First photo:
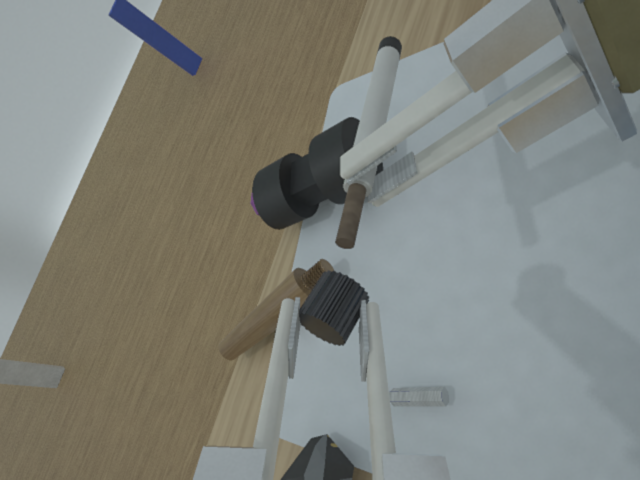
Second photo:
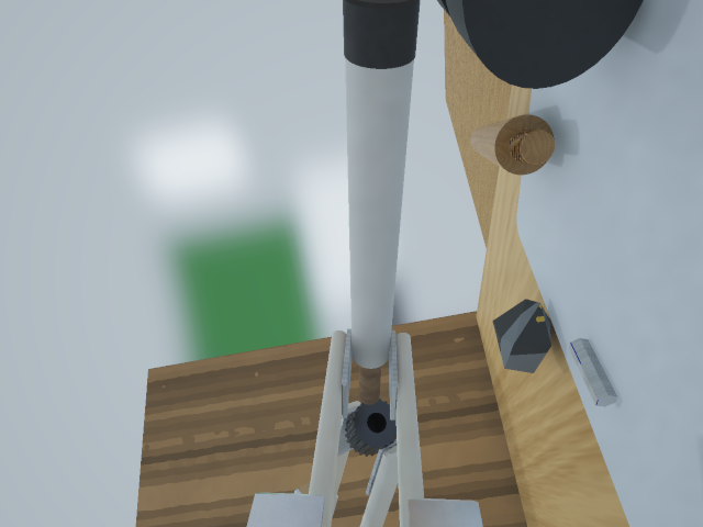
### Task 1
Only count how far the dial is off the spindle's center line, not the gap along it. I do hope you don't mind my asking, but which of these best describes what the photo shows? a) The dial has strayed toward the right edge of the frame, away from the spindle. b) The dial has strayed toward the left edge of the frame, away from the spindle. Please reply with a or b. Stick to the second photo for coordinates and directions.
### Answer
a
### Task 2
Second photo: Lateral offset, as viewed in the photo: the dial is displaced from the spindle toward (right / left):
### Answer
Right
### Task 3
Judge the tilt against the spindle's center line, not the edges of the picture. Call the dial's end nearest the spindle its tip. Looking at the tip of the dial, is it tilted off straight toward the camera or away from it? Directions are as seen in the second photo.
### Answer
Toward
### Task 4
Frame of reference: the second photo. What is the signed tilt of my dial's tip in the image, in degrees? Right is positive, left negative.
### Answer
12°
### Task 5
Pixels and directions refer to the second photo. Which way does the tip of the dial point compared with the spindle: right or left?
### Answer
Right
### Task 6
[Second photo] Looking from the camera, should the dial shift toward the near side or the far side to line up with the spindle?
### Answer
Far side
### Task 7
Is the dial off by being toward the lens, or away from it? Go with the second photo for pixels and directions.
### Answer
Toward the lens, 2.1 mm.
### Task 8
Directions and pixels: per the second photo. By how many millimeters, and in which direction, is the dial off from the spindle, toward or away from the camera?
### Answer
2.1 mm toward the camera
